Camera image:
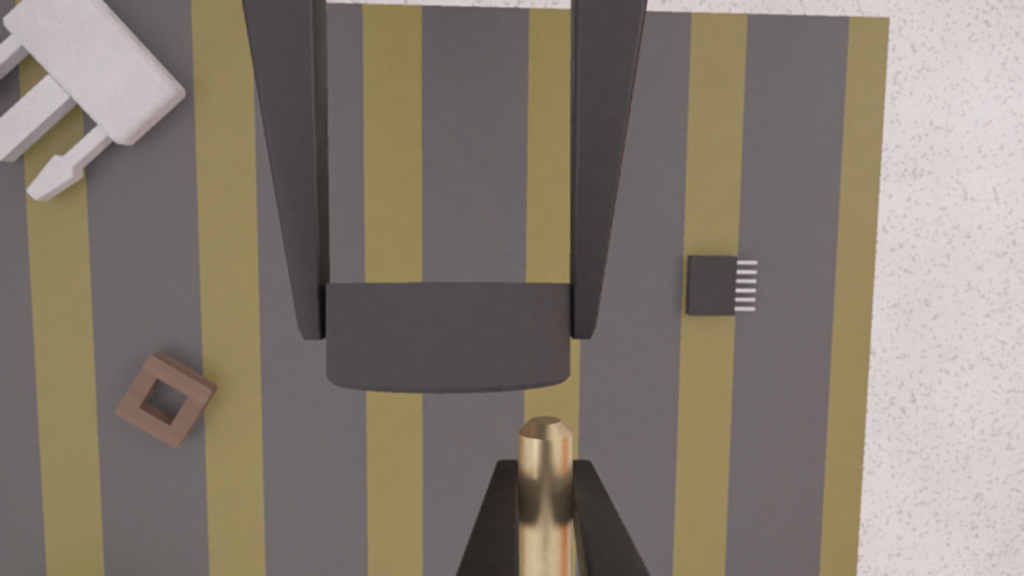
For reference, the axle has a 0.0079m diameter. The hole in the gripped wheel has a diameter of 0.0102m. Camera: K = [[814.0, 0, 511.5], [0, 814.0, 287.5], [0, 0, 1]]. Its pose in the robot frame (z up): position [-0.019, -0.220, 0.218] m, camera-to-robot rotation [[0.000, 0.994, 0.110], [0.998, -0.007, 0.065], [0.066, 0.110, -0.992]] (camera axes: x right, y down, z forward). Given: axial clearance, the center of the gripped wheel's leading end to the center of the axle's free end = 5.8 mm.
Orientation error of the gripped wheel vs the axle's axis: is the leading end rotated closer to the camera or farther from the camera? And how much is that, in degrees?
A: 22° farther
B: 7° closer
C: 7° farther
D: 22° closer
B

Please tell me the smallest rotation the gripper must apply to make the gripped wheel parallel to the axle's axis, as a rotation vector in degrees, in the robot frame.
[0, 7, 0]

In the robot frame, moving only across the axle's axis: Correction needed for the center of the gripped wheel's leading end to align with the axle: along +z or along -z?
+z

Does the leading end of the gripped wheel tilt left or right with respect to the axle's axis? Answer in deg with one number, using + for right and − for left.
0

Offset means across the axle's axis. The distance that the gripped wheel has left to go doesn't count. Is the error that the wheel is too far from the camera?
Yes

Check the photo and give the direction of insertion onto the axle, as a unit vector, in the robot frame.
[1.00, 0.00, 0.00]

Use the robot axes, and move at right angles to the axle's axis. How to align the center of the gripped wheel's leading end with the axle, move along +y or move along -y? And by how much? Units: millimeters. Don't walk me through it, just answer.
+y, 14 mm

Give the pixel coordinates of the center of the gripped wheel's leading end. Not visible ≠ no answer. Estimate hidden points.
(449, 379)

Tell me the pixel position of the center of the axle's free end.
(545, 420)

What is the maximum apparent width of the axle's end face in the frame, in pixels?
31 px

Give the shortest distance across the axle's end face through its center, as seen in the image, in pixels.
8 px

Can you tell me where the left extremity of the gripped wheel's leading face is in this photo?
(328, 380)

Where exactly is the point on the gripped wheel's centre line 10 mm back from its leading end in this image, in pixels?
(449, 310)

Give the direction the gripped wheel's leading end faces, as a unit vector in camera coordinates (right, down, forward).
[0.00, 1.00, -0.01]

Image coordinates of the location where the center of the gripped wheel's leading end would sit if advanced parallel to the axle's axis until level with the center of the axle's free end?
(450, 418)
